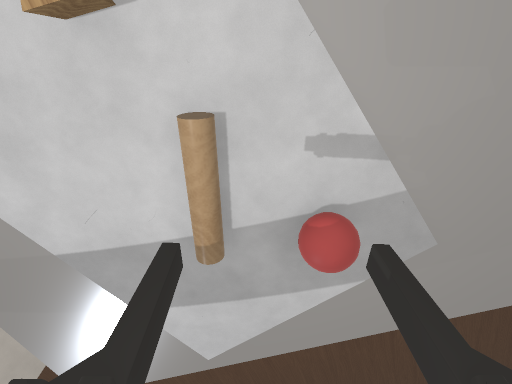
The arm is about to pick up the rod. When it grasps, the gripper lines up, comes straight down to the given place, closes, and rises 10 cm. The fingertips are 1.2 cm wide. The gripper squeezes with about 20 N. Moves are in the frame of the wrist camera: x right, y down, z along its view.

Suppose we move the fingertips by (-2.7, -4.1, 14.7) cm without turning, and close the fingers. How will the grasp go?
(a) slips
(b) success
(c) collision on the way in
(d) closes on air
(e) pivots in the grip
c

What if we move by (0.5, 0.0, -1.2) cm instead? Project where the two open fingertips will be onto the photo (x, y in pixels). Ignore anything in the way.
(185, 263) and (396, 264)

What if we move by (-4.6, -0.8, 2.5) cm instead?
(100, 225) and (251, 226)

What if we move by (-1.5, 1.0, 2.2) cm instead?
(162, 266) and (318, 267)

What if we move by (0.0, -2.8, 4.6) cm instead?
(204, 185) and (333, 187)
